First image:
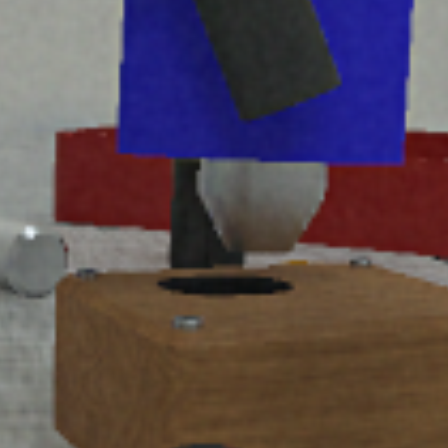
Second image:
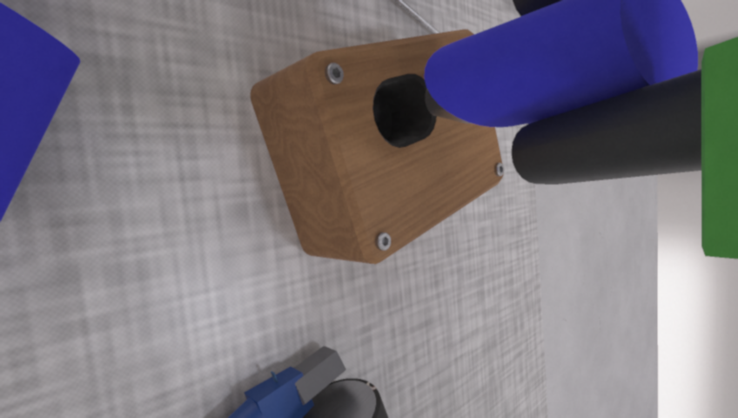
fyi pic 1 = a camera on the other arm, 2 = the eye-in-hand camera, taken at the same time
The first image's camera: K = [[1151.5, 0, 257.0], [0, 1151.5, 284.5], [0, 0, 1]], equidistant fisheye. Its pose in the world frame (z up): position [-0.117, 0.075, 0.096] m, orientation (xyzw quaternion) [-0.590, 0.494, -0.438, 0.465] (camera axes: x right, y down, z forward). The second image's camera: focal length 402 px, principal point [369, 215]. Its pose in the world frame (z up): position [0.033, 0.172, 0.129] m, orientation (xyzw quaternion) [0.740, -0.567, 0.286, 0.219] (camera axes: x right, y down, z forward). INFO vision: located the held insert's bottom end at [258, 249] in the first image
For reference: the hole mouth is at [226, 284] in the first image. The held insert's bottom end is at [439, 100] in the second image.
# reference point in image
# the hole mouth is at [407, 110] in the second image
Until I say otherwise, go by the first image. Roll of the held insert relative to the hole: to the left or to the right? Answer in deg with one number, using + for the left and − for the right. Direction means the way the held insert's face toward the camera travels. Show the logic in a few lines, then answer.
Across its tip, its midline runs from [226, 249] to [290, 249]
Matched to the hole, that would run from [228, 250] to [287, 248]
So it's rolled about 13° to the left
=> 13
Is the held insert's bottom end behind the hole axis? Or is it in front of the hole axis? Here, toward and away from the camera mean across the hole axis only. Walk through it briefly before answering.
The first image: tip at [258, 249], hole at [226, 284]
The second image: tip at [439, 100], hole at [407, 110]
Let g be the gap along the axis, d the offset away from the first image's camera, and s the offset to the right in the first image
s ≈ 5.4 mm
In the first image it looks 6.6 mm out along the axis: 0.98 g + 0.19 d = 6.6
In the second image it looks -0.2 mm across the axis (down is positive): -0.89 d + 0.45 s = -0.2
Solving: g = 6.2 mm, d = 3.0 mm
=> Behind
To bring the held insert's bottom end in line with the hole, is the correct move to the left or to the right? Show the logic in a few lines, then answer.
Tip at [258, 249], hole at [226, 284]
Gap along the axis ≈ 6.1 mm
Pushed straight in, it lands at [256, 283]
Its miss has a component of 30.4 px to the right
Scale that way ≈ 5.66 px/mm
Offset = 30.4 / 5.66 = 5.4 mm
=> Left
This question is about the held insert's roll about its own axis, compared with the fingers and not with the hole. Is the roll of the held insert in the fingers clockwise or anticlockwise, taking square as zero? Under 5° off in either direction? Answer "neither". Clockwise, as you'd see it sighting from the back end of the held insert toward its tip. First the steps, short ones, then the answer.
Across its tip, its midline runs from [226, 249] to [290, 249]
Square in the fingers, that would run from [225, 248] to [292, 250]
So it's rolled about 9° anticlockwise
=> Anticlockwise
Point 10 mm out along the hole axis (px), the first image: [229, 228]
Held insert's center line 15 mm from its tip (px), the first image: [263, 165]
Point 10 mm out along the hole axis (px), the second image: [438, 102]
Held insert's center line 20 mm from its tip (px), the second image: [512, 81]
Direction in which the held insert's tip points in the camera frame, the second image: [-0.67, 0.00, 0.74]
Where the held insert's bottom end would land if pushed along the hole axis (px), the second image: [421, 105]
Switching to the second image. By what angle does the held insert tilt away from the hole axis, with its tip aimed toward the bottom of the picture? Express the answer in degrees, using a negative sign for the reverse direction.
0
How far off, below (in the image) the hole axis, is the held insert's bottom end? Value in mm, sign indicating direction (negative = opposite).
-0.2
